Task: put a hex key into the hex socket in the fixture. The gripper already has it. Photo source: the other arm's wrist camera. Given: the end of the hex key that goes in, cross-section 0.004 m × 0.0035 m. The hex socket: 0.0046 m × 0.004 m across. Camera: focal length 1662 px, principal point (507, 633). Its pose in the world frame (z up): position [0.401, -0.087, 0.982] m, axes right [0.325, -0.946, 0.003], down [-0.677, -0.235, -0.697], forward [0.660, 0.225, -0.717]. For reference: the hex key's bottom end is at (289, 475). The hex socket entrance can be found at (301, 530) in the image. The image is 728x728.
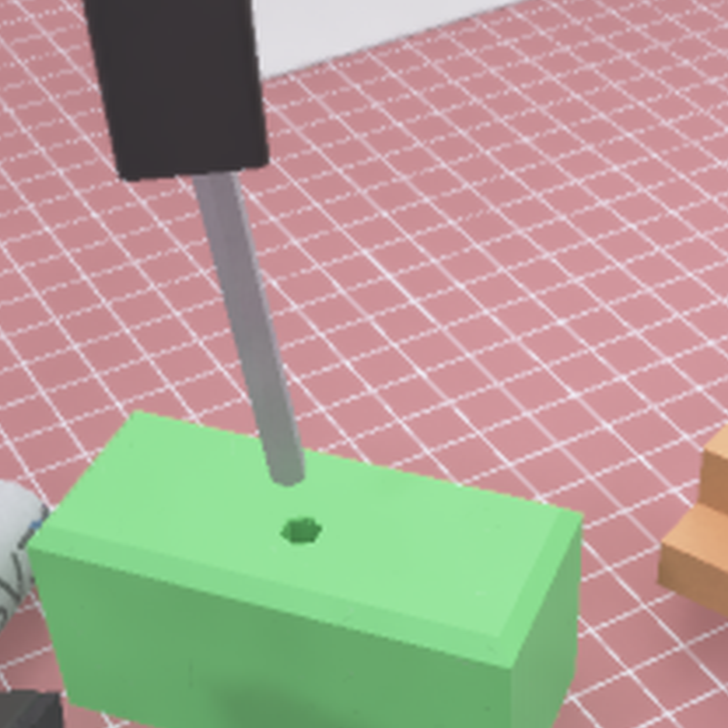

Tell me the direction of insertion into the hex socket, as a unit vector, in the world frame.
[0.00, 0.00, -1.00]

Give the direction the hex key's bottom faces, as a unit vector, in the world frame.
[0.12, -0.04, -0.99]

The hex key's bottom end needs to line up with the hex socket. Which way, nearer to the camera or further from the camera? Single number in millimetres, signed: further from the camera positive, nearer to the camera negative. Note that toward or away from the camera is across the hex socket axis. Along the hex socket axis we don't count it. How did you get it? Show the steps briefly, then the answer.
Bottom at (289, 475), hex socket at (301, 530)
Gap along the axis ≈ 9.6 mm
Pushed straight in, it lands at (297, 545)
Its miss has a component of 14.7 px nearer to the camera
Scale that way ≈ 6.37 px/mm
Offset = 14.7 / 6.37 = 2.3 mm
Answer: 2.3

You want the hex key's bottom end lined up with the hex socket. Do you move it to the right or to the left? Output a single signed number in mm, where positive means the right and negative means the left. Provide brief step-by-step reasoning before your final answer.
Bottom at (289, 475), hex socket at (301, 530)
Gap along the axis ≈ 9.6 mm
Pushed straight in, it lands at (297, 545)
Its miss has a component of 4.9 px to the left
Scale that way ≈ 9.54 px/mm
Offset = 4.9 / 9.54 = 0.5 mm
Answer: 0.5

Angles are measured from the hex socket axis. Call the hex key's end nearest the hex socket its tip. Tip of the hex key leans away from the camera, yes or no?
Yes

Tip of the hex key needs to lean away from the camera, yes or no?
No

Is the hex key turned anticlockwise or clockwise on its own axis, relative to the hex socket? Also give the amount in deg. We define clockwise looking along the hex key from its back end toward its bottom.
Hard to tell from this view: somewhere between 7° clockwise and 25° anticlockwise. A closer look or another angle would help.

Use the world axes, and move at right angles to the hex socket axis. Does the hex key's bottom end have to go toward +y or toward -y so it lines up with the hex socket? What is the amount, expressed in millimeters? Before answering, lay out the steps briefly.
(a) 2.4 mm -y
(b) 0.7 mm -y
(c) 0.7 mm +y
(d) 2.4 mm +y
Move to the right ≈ 0.5 mm, along [0.48, -0.88, 0.00]
Move further from the camera ≈ 2.3 mm, along [0.88, 0.48, 0.00]
y: 0.5 × -0.88 + 2.3 × 0.48 = 0.7 mm
Answer: c

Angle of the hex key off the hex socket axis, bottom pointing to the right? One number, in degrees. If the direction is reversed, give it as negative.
5

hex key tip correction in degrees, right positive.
-5

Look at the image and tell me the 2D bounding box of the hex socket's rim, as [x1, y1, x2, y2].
[280, 516, 321, 543]

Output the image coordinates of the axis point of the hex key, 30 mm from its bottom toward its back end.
(229, 235)
